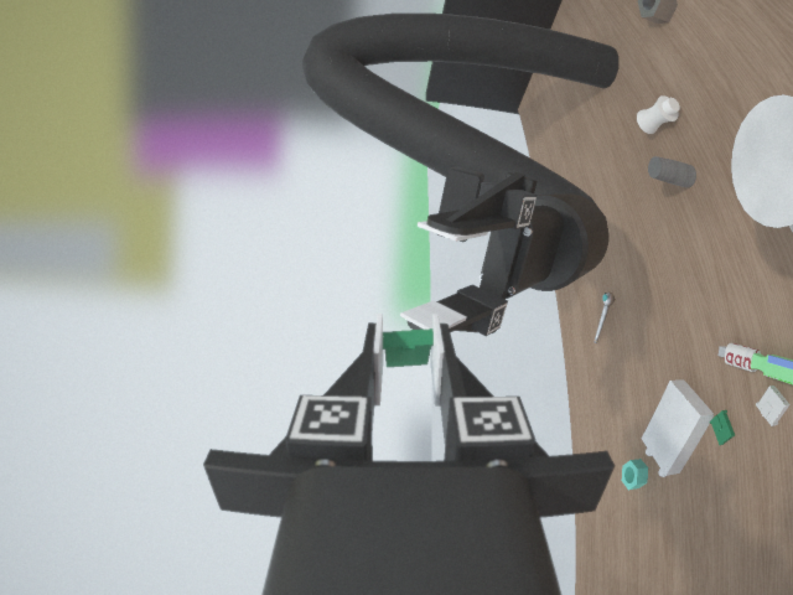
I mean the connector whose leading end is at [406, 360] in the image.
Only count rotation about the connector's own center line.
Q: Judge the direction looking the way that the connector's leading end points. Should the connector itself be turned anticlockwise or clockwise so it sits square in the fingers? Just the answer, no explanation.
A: Clockwise
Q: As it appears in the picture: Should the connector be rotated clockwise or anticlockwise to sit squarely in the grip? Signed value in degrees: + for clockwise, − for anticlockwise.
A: 5
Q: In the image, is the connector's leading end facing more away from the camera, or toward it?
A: Away
